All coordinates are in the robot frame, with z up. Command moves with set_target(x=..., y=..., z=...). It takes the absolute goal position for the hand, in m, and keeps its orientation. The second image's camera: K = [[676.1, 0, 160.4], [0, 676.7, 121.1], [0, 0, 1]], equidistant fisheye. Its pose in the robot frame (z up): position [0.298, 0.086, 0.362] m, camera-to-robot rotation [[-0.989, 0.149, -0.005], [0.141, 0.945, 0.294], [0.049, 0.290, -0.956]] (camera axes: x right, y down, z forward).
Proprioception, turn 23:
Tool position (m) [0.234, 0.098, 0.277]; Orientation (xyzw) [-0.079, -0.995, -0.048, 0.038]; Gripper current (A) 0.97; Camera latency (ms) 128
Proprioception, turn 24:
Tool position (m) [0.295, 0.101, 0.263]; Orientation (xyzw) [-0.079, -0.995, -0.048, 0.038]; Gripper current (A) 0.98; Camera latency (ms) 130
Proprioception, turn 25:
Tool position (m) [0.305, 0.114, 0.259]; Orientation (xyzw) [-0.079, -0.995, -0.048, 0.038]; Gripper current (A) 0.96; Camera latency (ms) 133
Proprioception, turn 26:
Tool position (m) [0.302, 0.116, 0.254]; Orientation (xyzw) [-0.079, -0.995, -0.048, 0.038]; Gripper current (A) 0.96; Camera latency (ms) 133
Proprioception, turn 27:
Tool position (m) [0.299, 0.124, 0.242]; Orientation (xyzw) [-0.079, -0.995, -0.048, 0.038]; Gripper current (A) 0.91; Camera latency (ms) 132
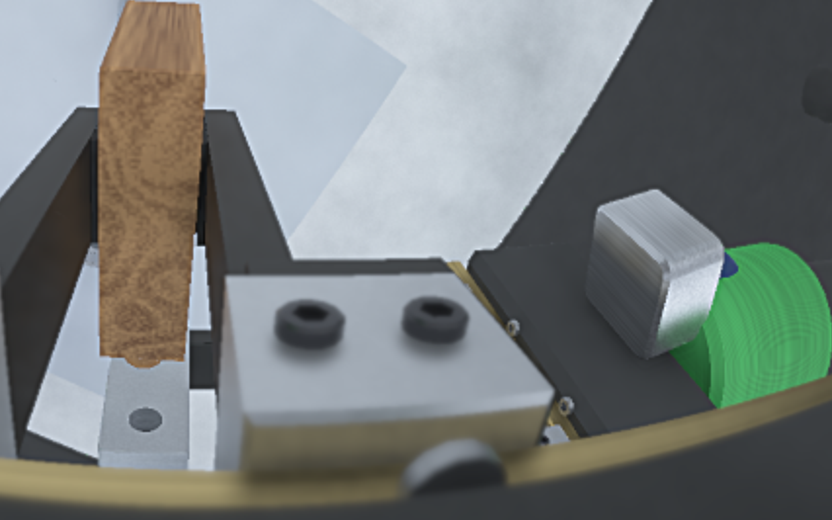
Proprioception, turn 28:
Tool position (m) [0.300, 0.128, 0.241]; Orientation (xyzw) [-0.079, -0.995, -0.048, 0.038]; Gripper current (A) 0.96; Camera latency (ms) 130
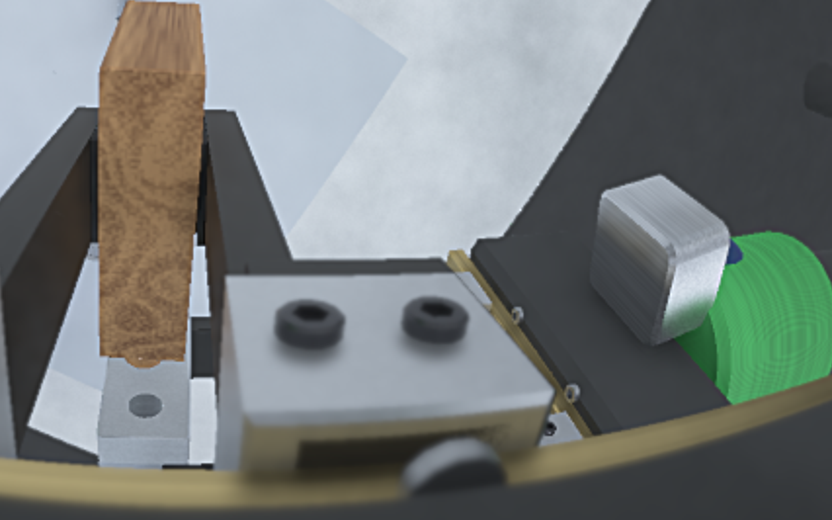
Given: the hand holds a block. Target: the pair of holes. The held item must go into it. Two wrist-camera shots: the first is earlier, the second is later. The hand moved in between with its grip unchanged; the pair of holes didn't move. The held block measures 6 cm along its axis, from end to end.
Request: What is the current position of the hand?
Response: [0.300, 0.128, 0.241]

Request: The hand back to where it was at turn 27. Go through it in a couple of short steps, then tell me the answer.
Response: Now at [0.300, 0.128, 0.241]
Move by [-0.001, -0.004, 0.001]
x: 0.300 - 0.001 = 0.299
y: 0.128 - 0.004 = 0.124
z: 0.241 + 0.001 = 0.242
Answer: set_target(x=0.299, y=0.124, z=0.242)

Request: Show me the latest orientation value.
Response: [-0.079, -0.995, -0.048, 0.038]
